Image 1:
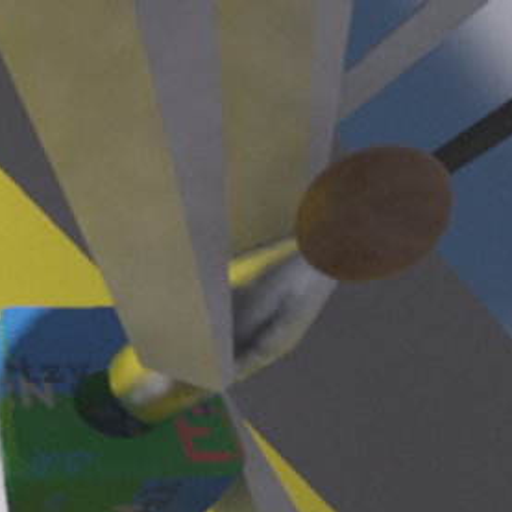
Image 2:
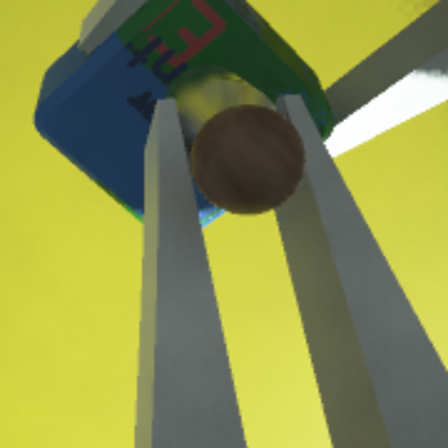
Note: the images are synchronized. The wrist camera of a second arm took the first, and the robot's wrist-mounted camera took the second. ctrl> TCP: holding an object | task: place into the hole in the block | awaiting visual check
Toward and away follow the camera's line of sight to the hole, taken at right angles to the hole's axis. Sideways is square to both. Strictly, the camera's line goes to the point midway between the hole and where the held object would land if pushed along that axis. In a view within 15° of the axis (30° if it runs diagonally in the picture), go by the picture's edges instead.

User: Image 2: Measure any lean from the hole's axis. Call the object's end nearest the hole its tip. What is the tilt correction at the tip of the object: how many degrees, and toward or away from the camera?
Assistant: 18.7° toward the camera

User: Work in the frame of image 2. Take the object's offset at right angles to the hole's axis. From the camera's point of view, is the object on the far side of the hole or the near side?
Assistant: The near side

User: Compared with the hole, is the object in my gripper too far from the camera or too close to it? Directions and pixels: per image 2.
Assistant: It's too close to the camera.
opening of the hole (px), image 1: (116, 402)
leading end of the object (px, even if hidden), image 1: (148, 384)
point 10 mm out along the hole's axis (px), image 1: (132, 365)
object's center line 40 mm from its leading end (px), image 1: (352, 228)
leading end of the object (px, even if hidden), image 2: (206, 109)
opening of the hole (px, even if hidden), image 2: (206, 108)
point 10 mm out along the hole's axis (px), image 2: (210, 134)
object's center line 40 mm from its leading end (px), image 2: (244, 156)
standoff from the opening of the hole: 7.5 mm
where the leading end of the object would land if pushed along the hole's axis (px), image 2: (204, 90)
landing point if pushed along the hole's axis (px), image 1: (136, 411)

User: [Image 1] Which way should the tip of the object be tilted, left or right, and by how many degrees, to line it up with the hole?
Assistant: Right, 18.2 degrees
